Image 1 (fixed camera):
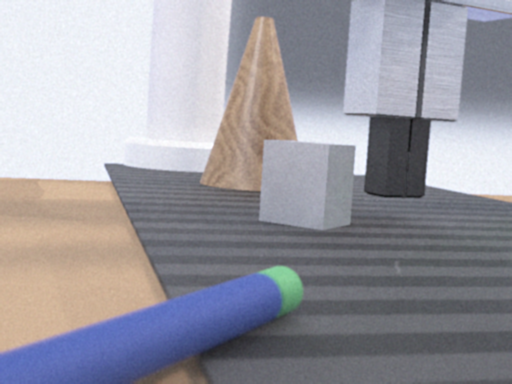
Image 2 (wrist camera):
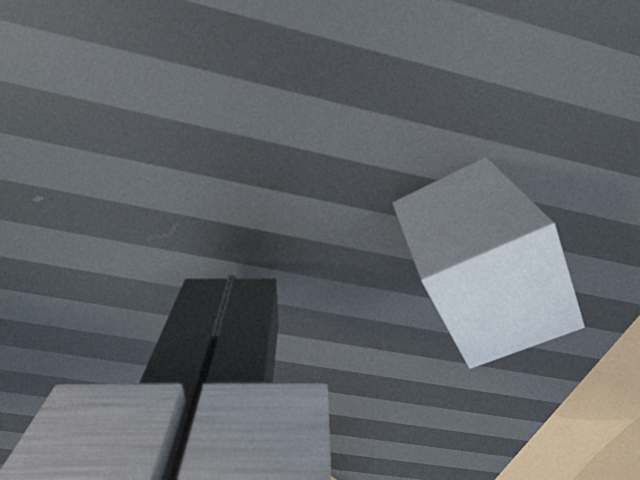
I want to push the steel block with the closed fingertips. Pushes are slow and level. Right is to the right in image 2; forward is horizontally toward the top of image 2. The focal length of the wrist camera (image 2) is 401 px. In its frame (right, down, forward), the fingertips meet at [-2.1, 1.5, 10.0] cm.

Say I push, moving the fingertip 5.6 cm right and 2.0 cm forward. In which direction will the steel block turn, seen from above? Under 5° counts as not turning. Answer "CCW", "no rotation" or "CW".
CW

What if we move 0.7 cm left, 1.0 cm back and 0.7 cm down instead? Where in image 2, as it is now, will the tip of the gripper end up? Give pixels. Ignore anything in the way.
[218, 309]
